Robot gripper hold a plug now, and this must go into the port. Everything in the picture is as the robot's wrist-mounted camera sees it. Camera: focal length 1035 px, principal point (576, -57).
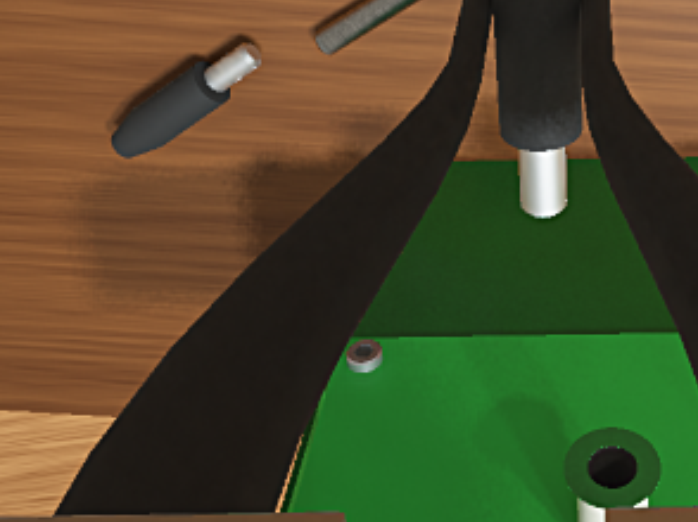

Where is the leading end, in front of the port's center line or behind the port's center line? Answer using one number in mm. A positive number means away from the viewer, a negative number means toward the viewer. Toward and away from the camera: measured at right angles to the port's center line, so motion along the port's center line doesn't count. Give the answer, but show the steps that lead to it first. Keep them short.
Leading end at (543, 207), port at (612, 467)
Gap along the axis ≈ 32.7 mm
Pushed straight in, it lands at (551, 415)
Its miss has a component of 53.5 px away from the viewer
Scale that way ≈ 6.45 px/mm
Offset = 53.5 / 6.45 = 8.3 mm
So: +8.3

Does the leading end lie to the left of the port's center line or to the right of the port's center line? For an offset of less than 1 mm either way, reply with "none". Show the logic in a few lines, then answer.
Leading end at (543, 207), port at (612, 467)
Gap along the axis ≈ 32.7 mm
Pushed straight in, it lands at (551, 415)
Its miss has a component of 59.5 px to the left
Scale that way ≈ 7.86 px/mm
Offset = 59.5 / 7.86 = 7.6 mm
So: Left
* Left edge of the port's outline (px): (587, 467)
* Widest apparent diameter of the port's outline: 50 px
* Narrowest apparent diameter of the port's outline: 42 px
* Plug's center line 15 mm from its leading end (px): (539, 98)
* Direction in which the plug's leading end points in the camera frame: [0.02, 0.93, 0.38]
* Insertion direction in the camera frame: [0.02, 0.93, 0.38]
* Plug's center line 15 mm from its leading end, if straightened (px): (539, 98)
